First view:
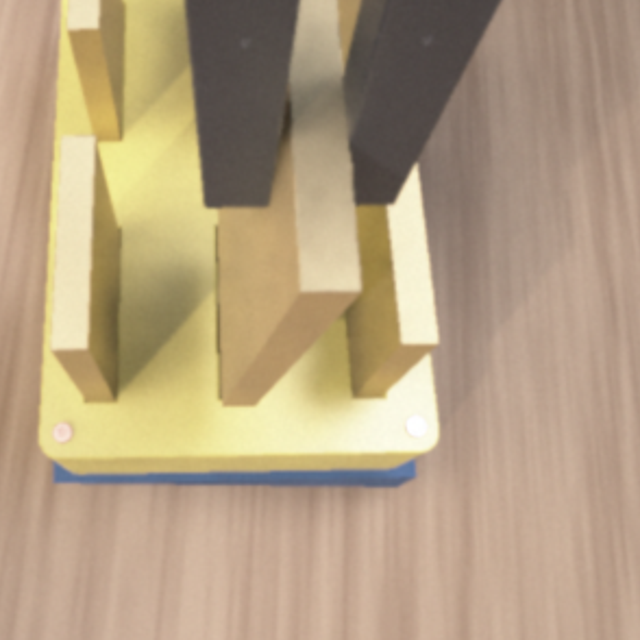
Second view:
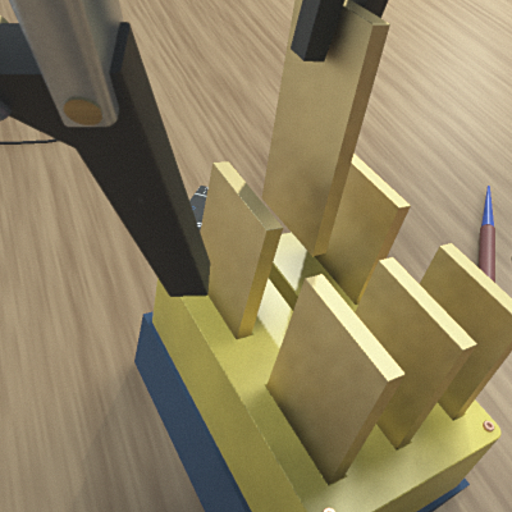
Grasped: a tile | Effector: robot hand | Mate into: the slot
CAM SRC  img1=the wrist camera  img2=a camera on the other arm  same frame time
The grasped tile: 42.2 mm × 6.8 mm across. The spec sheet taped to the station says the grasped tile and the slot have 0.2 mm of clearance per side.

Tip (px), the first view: (235, 303)
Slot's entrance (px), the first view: (232, 309)
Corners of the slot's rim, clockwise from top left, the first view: (215, 226), (244, 225), (250, 399), (219, 399)
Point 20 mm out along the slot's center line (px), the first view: (234, 286)
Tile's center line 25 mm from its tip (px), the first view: (249, 270)
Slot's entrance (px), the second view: (282, 285)
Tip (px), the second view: (292, 224)
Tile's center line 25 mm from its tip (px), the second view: (303, 175)
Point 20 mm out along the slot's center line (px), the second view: (293, 252)
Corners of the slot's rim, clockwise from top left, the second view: (253, 257), (266, 254), (314, 316), (300, 320)
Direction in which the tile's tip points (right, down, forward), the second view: [-0.19, 0.75, 0.64]
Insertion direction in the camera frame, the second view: [-0.26, 0.75, 0.61]
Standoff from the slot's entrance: 30 mm
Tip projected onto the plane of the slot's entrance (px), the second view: (276, 276)
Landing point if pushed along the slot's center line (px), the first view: (231, 335)

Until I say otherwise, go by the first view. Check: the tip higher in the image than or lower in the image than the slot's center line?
Lower

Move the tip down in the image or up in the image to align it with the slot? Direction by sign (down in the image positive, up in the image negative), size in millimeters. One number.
-7

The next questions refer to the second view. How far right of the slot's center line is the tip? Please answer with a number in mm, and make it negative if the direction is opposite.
-4
